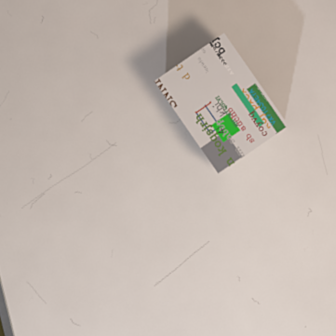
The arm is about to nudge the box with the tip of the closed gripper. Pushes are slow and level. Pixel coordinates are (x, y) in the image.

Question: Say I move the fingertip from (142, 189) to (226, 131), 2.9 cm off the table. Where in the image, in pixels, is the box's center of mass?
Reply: (222, 106)

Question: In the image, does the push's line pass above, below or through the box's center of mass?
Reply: Below it

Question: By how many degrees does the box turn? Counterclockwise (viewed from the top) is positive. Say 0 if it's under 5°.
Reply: 15
